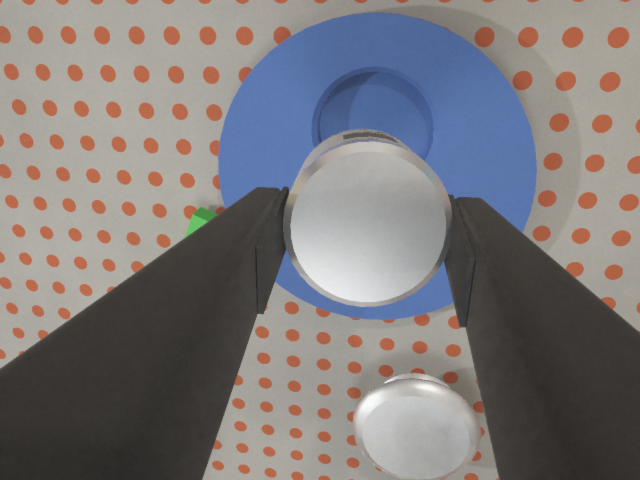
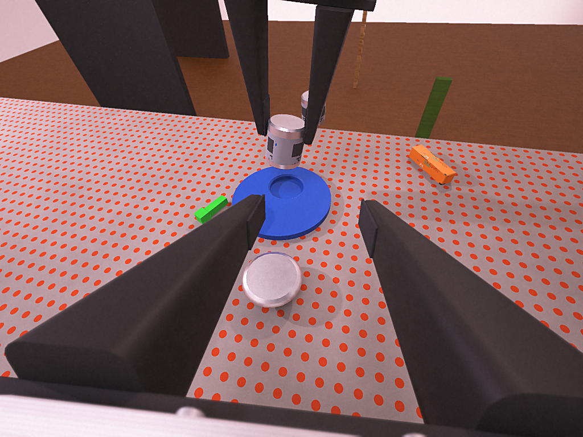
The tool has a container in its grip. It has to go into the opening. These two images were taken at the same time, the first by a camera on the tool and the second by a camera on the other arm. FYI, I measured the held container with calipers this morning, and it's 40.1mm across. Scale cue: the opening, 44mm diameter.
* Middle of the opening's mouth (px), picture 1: (374, 132)
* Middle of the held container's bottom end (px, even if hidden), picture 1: (360, 193)
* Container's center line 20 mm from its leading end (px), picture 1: (363, 206)
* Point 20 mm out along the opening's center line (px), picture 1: (368, 146)
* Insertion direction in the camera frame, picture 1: [0.18, -0.40, 0.90]
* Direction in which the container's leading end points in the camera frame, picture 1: [0.03, -0.26, 0.97]
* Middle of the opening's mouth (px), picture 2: (286, 185)
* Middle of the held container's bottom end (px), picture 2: (282, 161)
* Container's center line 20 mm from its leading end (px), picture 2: (284, 145)
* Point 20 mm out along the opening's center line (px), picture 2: (285, 173)
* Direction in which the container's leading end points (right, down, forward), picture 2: [-0.14, 0.72, 0.68]
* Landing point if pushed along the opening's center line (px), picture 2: (285, 190)
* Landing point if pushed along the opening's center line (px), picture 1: (374, 154)
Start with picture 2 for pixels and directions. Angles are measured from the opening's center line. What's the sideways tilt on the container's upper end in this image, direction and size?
Right, 11.1°
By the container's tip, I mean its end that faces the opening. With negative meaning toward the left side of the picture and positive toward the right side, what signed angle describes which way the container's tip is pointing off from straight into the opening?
-11.1°
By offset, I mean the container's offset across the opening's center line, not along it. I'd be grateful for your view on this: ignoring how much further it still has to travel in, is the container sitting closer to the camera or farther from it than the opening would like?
closer
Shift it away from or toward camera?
Away
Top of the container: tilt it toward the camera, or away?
Toward
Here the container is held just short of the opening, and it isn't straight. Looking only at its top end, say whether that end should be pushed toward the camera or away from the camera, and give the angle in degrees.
Toward the camera, 5.8°
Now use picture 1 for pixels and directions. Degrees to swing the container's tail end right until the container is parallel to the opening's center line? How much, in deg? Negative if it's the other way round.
-5.2
